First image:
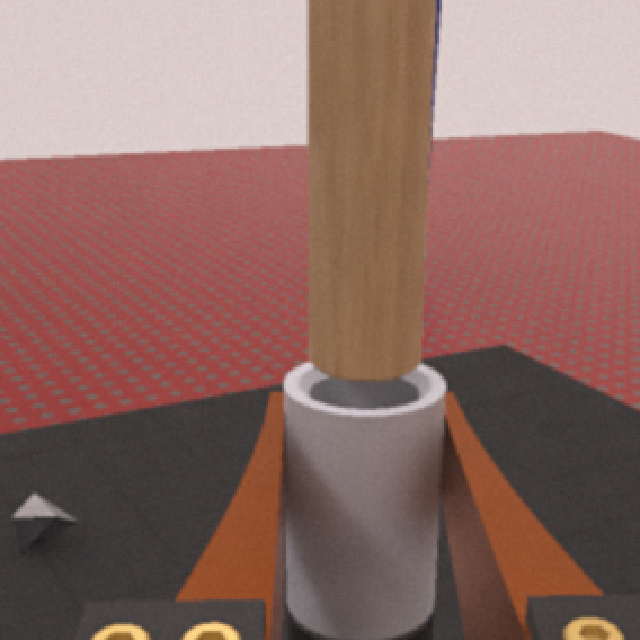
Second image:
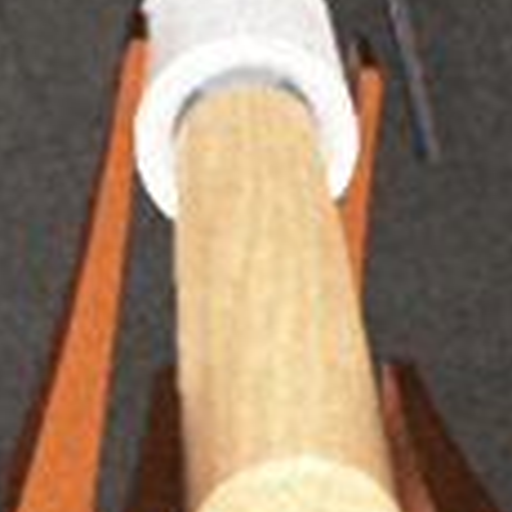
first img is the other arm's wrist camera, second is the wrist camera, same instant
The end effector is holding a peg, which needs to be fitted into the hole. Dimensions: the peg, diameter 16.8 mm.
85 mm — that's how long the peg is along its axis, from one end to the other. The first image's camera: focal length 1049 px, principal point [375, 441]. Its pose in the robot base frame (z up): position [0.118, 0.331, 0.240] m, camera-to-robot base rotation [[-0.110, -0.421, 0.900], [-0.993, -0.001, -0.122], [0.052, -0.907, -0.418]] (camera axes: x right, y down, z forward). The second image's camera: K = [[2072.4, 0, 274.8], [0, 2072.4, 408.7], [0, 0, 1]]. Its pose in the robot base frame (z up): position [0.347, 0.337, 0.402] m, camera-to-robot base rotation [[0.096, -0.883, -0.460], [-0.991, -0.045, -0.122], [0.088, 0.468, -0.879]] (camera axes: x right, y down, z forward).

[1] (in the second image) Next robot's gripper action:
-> It's lined up and straight, so slide it straight in.
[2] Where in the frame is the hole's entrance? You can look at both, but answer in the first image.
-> [364, 383]
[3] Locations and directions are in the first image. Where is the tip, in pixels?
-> [365, 363]
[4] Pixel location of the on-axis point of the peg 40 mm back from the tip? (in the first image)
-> [370, 85]
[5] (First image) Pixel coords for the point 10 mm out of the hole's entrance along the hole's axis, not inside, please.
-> [366, 320]
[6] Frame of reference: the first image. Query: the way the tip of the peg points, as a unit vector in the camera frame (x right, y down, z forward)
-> [-0.02, 0.90, 0.43]
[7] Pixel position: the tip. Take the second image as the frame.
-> [247, 154]
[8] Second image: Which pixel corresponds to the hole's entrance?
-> [247, 142]
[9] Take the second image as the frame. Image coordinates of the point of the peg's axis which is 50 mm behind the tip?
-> [272, 354]
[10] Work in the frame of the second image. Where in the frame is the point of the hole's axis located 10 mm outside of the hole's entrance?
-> [251, 175]
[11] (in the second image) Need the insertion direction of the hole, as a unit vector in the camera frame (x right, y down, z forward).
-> [-0.06, -0.47, 0.88]
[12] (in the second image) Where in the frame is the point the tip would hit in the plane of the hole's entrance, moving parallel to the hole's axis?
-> [246, 143]
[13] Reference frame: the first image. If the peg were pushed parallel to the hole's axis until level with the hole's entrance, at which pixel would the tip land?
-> [364, 383]
